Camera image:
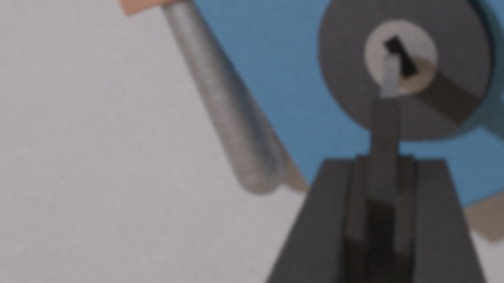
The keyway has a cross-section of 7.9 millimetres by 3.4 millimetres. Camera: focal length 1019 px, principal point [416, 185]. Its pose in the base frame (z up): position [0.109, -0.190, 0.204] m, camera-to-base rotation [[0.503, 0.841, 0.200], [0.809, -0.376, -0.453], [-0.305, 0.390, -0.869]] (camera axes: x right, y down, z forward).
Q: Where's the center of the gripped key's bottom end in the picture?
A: [391, 60]

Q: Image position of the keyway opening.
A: [401, 57]

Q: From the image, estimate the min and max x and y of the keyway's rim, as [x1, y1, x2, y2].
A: [381, 33, 420, 81]

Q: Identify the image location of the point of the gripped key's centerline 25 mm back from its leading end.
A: [388, 139]

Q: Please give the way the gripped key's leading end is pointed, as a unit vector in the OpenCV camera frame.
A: [0.00, -0.59, 0.81]

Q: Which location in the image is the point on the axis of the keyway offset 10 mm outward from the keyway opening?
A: [381, 74]

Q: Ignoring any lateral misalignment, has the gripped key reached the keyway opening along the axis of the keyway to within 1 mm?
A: Yes

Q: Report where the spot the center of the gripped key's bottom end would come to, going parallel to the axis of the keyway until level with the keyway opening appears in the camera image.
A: [392, 58]

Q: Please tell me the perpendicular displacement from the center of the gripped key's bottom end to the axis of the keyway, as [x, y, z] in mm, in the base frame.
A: [0.5, 1.5, 0.0]

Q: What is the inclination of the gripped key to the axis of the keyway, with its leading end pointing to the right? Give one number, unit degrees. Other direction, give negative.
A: -17

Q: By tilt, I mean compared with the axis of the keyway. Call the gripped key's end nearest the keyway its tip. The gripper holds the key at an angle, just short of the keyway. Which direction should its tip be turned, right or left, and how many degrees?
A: Right, 17 degrees

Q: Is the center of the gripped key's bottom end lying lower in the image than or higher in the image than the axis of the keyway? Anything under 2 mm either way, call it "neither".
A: neither

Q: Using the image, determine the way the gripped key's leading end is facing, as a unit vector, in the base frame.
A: [-0.34, -0.14, -0.93]

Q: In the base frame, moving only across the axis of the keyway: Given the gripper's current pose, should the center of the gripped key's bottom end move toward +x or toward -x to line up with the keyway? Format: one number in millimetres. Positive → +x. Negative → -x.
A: +0.5

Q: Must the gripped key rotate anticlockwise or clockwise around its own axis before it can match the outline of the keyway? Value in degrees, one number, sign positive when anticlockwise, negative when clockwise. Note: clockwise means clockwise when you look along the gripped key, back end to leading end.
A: +34

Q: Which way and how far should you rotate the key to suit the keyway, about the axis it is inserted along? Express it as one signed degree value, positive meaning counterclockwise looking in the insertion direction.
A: +34°

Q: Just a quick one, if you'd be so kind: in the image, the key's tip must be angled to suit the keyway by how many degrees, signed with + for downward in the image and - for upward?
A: +12°

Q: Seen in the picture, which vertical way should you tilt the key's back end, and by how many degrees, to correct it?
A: Up, 12°
